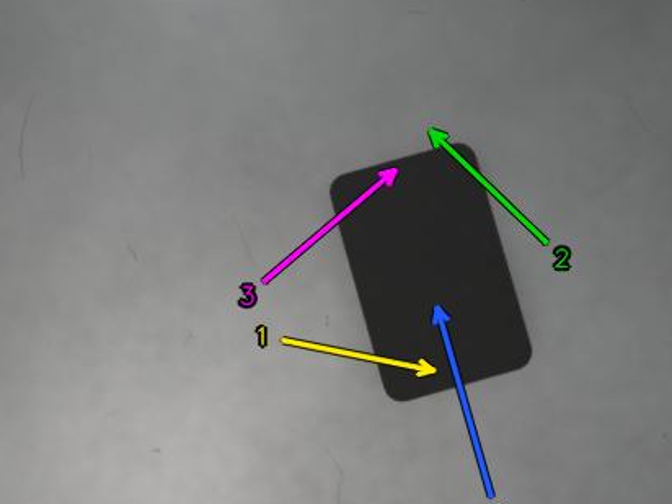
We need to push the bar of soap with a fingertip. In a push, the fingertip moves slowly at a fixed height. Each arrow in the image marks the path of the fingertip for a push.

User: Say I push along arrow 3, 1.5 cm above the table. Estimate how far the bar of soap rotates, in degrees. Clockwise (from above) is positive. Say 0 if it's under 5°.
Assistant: 34
